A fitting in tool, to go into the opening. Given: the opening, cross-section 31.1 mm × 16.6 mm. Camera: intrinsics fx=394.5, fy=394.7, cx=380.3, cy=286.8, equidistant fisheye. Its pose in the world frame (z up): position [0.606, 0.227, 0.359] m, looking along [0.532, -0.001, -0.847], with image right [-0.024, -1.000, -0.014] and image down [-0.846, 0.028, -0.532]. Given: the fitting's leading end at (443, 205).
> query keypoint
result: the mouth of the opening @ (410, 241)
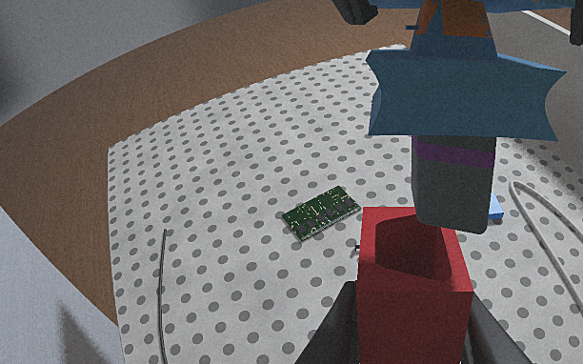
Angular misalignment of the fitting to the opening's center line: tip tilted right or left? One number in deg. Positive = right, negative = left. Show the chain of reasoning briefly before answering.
Tip at (443, 205)
30 mm back along its center line: (449, 66)
If it were straight, that would be at (453, 66)
The difference has a component of 4.0 px left
At about 5.27 px/mm, that's 4.0 / 5.27 = 0.8 mm
Its tail end leans asin(0.8 / 30) = 2° that way, so its tip points right
Final answer: 2
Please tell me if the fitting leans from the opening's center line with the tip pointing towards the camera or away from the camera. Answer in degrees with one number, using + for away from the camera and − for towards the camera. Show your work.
If it were straight, the fitting would be seen about 65° from end-on
It's seen about 65° from end-on
Its tail end leans 65 - 65 = 0°
Final answer: 0
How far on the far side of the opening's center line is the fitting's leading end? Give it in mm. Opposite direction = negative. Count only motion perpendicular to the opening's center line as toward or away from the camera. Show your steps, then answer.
Tip at (443, 205), opening at (410, 241)
Gap along the axis ≈ 11.2 mm
Pushed straight in, it lands at (439, 248)
Its miss has a component of 4.6 px towards the camera
Scale that way ≈ 2.2 px/mm
Offset = 4.6 / 2.2 = 2.1 mm
Final answer: -2.1
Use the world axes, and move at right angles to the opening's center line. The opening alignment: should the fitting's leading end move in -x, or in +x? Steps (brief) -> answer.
Move right ≈ -7.1 mm, along [-0.15, -0.99, 0.03]
Move away from the camera ≈ 2.1 mm, along [0.93, -0.15, -0.35]
x: -7.1 × -0.15 + 2.1 × 0.93 = 3.0 mm
Final answer: +x
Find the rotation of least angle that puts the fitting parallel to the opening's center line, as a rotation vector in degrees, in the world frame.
[1, -1, 0]
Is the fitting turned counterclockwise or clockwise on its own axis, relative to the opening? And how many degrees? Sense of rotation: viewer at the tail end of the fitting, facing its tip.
0 deg
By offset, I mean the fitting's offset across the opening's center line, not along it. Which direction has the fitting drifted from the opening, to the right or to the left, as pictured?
It has drifted to the right.
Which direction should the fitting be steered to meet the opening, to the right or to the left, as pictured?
It should be steered to the left.
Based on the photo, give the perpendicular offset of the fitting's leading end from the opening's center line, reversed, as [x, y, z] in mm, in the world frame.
[3.0, 6.7, -0.9]
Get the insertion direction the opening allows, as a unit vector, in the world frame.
[-0.35, 0.02, -0.94]
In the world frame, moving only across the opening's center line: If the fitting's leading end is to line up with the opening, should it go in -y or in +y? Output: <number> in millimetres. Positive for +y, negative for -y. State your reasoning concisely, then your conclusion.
Move right ≈ -7.1 mm, along [-0.15, -0.99, 0.03]
Move away from the camera ≈ 2.1 mm, along [0.93, -0.15, -0.35]
y: -7.1 × -0.99 + 2.1 × -0.15 = 6.7 mm
Final answer: 6.7
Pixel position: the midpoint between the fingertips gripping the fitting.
(463, 23)
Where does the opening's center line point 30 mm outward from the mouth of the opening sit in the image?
(414, 116)
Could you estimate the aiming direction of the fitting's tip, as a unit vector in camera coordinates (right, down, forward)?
[0.02, 0.80, 0.60]
